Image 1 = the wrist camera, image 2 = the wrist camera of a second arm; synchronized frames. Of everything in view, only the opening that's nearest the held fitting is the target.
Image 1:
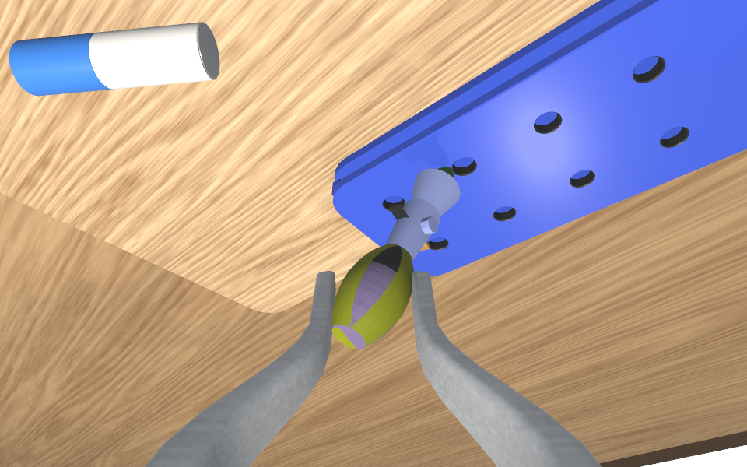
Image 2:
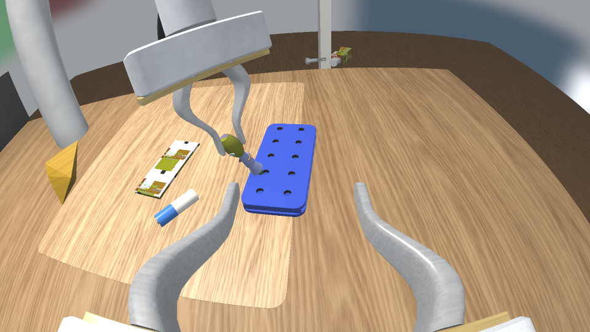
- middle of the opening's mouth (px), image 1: (464, 166)
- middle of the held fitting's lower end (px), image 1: (447, 170)
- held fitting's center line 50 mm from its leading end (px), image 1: (378, 286)
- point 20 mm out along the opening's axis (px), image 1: (472, 215)
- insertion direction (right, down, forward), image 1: [0.00, -0.77, 0.64]
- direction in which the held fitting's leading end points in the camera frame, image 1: [0.43, -0.64, 0.64]
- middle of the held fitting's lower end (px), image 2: (261, 173)
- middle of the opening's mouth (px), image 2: (265, 172)
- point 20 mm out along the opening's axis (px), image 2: (263, 157)
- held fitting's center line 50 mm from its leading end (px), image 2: (233, 147)
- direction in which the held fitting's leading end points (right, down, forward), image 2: [0.41, 0.51, 0.76]
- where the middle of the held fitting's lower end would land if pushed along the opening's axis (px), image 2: (261, 174)
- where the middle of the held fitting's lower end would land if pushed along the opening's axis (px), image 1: (447, 167)
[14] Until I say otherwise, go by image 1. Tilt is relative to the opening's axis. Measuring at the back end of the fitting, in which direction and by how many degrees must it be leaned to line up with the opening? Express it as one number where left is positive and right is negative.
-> -23°
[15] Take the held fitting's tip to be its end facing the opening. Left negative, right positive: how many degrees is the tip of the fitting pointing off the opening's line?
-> 23°
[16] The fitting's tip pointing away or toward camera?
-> away
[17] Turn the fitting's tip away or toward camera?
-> toward
